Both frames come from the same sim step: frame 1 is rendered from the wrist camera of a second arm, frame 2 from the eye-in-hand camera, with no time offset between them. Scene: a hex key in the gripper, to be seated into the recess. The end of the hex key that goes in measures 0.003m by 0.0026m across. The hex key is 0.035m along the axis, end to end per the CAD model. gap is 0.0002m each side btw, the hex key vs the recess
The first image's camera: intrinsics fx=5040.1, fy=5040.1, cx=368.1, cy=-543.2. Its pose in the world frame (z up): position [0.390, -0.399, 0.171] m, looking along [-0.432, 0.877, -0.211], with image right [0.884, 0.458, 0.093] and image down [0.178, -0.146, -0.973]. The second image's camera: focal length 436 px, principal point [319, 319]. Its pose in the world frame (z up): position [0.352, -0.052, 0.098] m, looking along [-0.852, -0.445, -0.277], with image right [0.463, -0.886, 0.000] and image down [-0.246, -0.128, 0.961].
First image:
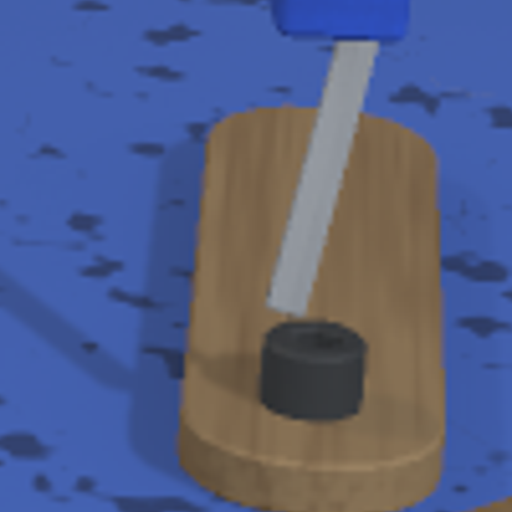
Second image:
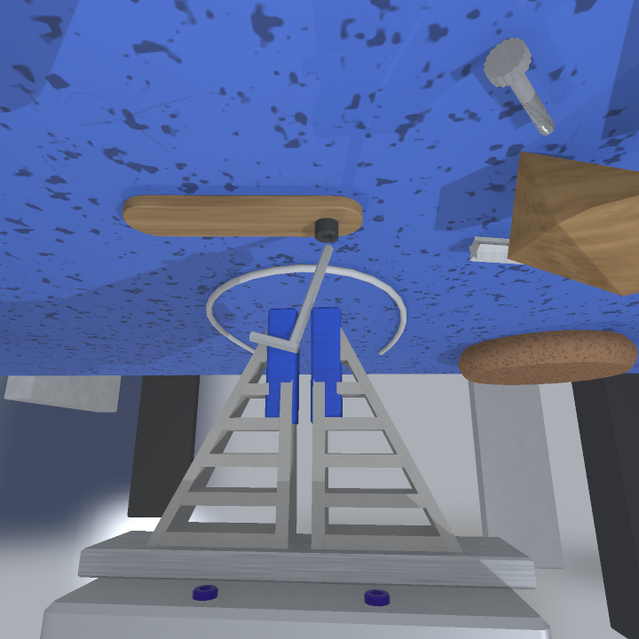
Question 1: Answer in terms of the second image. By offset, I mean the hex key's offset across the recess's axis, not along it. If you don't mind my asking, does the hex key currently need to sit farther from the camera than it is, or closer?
closer
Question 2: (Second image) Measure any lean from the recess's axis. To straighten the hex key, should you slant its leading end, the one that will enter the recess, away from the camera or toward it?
toward
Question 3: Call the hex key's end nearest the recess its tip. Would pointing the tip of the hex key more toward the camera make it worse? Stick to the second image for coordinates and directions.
No
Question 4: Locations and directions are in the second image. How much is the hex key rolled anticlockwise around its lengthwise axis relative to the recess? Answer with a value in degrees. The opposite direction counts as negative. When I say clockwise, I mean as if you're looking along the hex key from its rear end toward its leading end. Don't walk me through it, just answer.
5
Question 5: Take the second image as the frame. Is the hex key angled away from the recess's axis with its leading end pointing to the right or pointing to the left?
right
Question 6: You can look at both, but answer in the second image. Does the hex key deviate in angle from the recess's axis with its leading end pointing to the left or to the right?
right
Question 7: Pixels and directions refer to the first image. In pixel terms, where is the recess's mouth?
[316, 337]
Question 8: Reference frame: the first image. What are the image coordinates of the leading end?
[283, 312]
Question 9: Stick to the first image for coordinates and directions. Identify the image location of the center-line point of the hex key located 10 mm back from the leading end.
[322, 169]
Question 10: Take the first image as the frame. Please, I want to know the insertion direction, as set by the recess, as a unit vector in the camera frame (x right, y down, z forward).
[-0.09, 0.97, 0.21]
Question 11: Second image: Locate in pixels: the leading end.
[328, 247]
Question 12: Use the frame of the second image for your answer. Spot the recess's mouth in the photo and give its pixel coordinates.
[326, 237]
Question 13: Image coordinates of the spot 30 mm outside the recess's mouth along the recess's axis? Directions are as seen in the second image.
[327, 336]
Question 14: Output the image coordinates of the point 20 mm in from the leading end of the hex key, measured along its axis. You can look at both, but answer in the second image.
[308, 303]
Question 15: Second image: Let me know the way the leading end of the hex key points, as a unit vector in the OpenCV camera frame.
[0.30, -0.85, 0.43]
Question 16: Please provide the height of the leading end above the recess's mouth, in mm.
1.9
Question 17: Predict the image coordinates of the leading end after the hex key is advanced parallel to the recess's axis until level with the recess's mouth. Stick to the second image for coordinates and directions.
[328, 241]
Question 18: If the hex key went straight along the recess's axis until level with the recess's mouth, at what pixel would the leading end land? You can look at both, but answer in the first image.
[281, 338]
